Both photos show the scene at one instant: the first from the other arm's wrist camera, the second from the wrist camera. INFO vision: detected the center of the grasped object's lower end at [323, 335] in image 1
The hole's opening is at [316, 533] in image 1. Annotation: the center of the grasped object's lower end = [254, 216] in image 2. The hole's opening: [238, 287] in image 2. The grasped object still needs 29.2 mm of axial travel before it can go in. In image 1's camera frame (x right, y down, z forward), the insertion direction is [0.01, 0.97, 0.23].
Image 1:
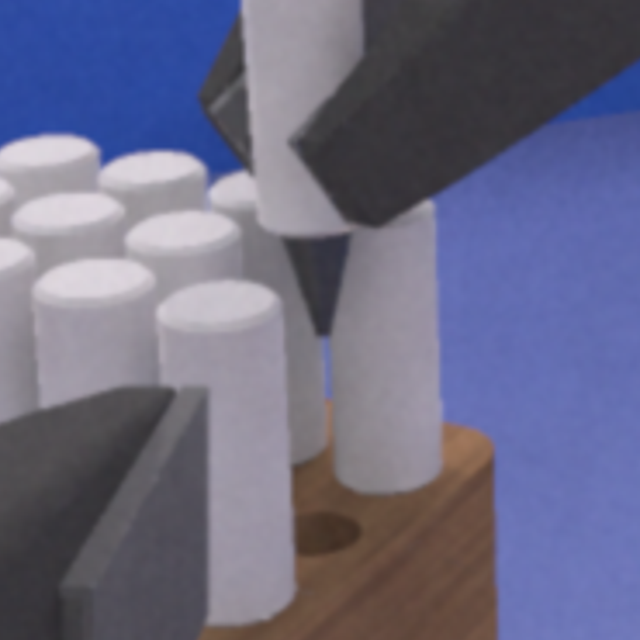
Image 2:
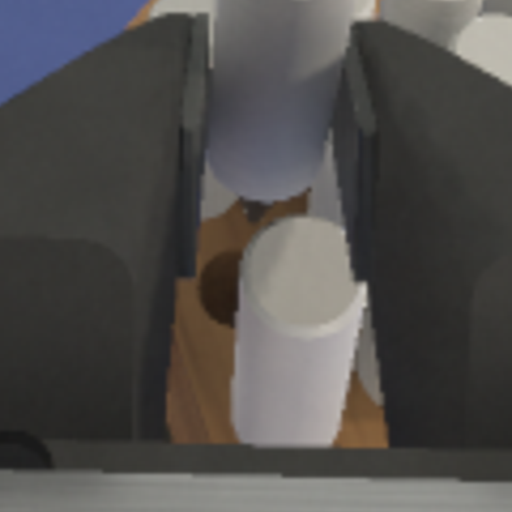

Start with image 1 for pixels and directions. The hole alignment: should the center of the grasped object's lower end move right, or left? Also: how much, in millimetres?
left, 2.3 mm

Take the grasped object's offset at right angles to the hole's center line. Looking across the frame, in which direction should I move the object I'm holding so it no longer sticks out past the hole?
To the left.
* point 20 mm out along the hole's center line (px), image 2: [242, 224]
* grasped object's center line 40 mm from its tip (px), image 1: [305, 65]

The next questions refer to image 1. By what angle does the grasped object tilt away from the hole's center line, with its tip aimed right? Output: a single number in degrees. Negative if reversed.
1
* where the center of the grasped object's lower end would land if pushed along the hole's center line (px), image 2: [246, 311]
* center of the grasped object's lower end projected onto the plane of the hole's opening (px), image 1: [331, 521]
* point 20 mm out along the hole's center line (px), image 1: [310, 406]
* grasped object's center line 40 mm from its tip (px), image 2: [278, 47]

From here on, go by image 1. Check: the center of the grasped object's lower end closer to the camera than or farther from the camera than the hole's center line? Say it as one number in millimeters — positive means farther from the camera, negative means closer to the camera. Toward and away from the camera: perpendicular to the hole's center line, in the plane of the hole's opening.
3.5

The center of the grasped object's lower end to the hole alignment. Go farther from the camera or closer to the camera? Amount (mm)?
closer, 3.5 mm

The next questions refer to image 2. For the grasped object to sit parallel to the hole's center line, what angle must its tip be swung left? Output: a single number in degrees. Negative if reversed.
-2

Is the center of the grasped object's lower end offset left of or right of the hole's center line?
right

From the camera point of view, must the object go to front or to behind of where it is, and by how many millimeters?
To behind, 3.8 mm
